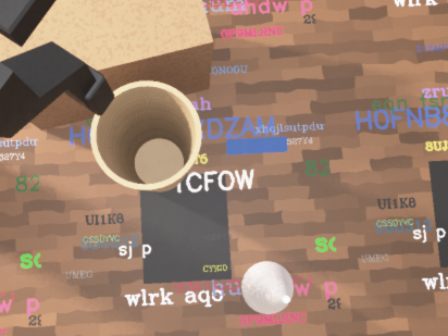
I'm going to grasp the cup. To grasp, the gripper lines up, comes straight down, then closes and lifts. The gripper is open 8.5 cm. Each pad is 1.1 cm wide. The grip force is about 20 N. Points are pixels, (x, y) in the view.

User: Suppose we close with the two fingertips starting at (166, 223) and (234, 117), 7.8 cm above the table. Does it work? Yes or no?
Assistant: No
